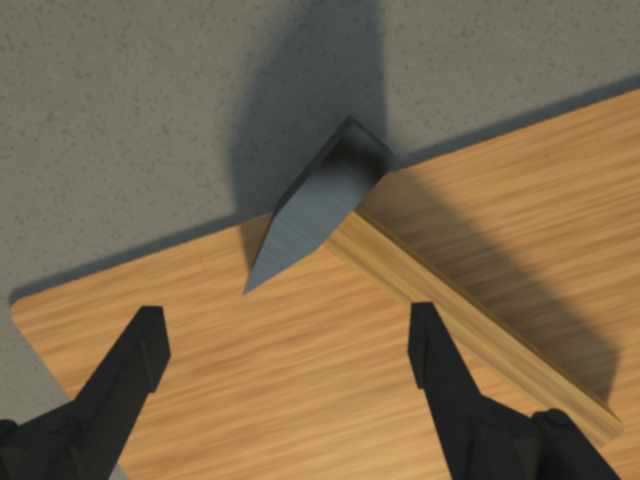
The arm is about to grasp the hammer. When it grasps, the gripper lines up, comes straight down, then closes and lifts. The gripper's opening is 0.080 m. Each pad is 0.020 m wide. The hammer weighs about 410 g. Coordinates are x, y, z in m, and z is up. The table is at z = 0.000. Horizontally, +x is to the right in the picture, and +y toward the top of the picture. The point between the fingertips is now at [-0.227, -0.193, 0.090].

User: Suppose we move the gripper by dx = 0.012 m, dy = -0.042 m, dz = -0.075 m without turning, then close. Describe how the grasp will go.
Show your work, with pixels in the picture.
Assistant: Open fingertips: [244, 313] and [399, 311]
Their height above the table: 0.015 m
Way in: a finger hits the hammer at [404, 298].
Answer: A finger hits the hammer on the way in.

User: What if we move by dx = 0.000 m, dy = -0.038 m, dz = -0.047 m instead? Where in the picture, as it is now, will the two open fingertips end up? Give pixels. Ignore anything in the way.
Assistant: [208, 339] and [383, 337]

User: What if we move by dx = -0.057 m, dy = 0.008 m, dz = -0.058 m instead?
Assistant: [71, 239] and [255, 237]
